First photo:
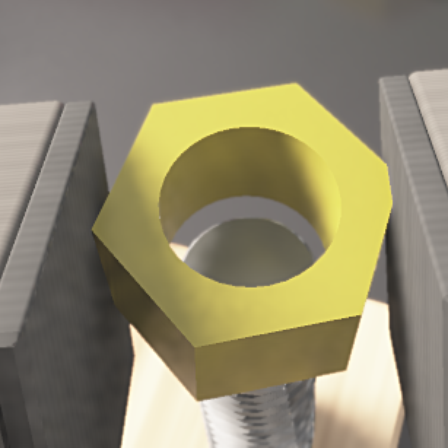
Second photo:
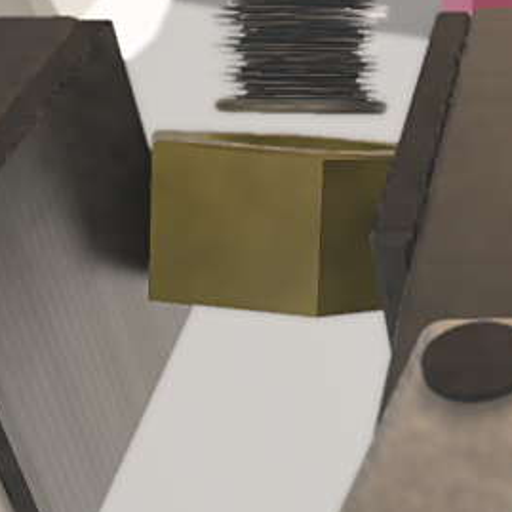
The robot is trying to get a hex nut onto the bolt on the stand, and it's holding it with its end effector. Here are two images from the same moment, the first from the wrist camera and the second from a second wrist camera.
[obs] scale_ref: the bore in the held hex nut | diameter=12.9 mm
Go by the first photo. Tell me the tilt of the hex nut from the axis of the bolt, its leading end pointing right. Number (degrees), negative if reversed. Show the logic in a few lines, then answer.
Leading end at (246, 268)
10 mm back along its center line: (250, 203)
If it were straight, that would be at (241, 205)
The difference has a component of 8.6 px right
At about 14.17 px/mm, that's 8.6 / 14.17 = 0.6 mm
Its tail end leans asin(0.6 / 10) = 3° that way, so its leading end points left
So: -3

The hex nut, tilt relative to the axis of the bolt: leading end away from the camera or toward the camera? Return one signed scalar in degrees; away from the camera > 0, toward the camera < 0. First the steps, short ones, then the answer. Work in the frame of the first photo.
If it were straight, the hex nut would be seen about 25° from end-on
It's seen about 26° from end-on
Its tail end leans 26 - 25 = 1° away from the camera, so its leading end points toward the camera
So: -1

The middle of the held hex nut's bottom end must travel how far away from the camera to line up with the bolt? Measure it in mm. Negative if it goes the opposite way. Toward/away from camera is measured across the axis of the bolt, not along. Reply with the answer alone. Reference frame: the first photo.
0.0
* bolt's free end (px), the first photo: (247, 279)
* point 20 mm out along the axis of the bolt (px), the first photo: (236, 145)
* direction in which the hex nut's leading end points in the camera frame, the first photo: [-0.06, 0.64, 0.77]
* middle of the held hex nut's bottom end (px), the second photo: (303, 142)
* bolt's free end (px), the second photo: (302, 113)
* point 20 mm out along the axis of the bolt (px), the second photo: (307, 398)
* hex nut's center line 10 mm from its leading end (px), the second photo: (297, 285)
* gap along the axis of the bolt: 2.0 mm
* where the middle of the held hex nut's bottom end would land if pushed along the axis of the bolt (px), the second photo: (302, 113)
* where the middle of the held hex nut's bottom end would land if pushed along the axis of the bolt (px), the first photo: (247, 279)
